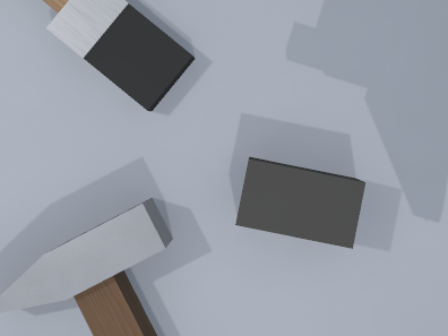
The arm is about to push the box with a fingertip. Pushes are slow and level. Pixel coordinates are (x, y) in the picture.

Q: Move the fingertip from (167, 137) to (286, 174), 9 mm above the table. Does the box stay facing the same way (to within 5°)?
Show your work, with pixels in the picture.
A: In the picture, it goes mostly right.
The center of mass is at (298, 200).
The push's line passes above the center of mass.
Pushing right, above the center of mass, turns it clockwise.
Answer: No
